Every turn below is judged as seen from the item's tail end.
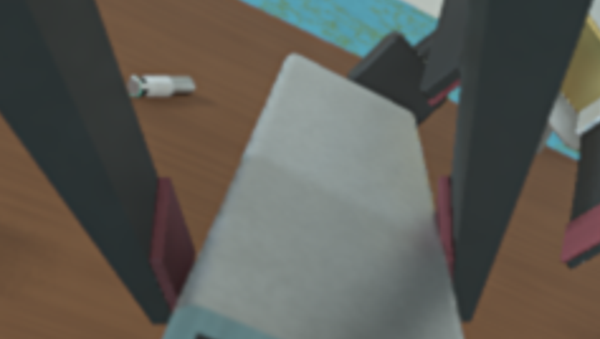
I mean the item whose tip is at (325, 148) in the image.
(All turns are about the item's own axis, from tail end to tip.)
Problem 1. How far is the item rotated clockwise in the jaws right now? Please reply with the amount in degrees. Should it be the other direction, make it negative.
27

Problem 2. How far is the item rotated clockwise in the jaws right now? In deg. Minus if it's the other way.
27
